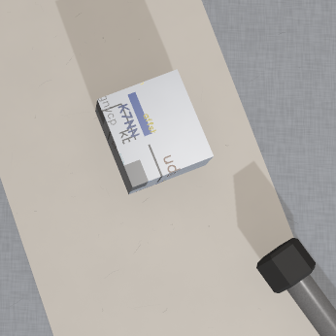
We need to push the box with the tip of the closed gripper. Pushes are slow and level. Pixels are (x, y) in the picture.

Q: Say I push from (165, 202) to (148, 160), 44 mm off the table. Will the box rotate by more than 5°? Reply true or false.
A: true

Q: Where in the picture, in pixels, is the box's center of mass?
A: (152, 132)
